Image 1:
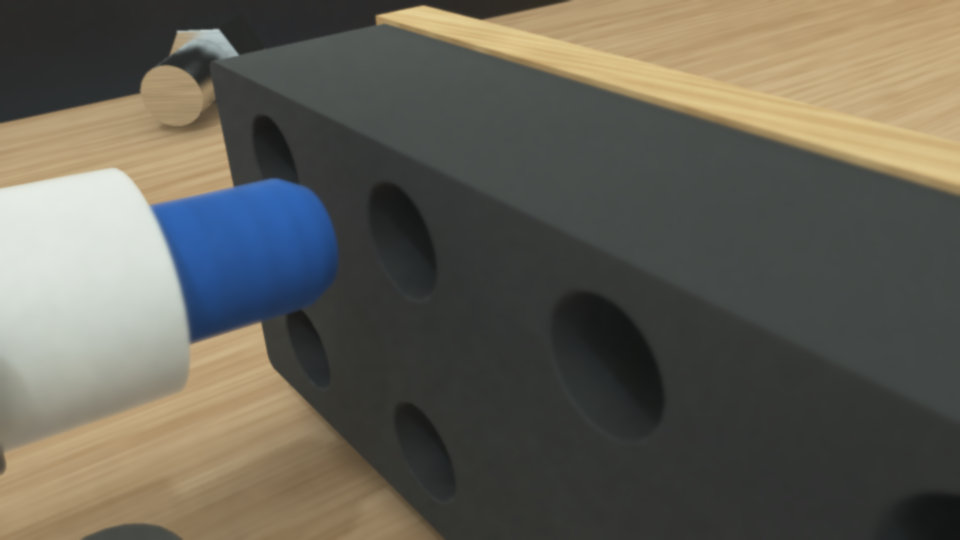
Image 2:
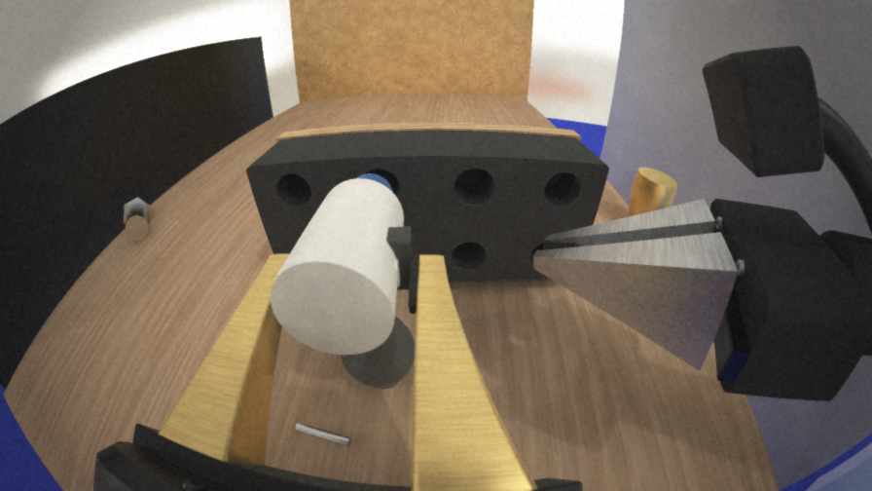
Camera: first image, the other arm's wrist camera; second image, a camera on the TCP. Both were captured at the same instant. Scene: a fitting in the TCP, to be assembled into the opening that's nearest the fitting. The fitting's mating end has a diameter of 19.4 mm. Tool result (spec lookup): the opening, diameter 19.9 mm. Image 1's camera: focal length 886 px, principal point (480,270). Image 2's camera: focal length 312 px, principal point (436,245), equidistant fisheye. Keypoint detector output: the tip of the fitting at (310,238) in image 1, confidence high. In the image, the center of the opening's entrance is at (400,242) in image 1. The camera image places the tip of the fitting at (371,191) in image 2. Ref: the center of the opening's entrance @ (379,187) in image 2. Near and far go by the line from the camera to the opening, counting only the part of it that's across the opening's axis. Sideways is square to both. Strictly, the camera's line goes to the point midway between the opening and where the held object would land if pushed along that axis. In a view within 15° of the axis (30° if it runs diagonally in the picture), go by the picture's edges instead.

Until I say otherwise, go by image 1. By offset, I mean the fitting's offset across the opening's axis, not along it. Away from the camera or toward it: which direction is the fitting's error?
Toward the camera.

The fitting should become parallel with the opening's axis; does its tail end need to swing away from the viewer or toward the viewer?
away

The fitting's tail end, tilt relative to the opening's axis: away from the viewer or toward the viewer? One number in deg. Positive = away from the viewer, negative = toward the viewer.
-4.7

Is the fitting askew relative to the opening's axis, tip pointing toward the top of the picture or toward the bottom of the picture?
down

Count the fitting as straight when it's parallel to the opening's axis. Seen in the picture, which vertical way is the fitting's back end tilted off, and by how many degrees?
Up, 3.7°

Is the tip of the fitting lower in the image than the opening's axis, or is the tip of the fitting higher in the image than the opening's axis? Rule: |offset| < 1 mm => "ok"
higher
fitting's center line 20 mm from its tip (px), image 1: (180,272)
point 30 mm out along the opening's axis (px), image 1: (223,308)
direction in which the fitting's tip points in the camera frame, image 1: [0.77, -0.26, 0.58]
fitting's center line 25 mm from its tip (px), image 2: (362,217)
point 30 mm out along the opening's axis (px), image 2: (368,221)
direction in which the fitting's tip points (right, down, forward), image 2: [-0.04, -0.53, 0.85]
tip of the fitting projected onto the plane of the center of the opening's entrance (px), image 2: (377,177)
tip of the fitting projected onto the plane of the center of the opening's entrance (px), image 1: (395,208)
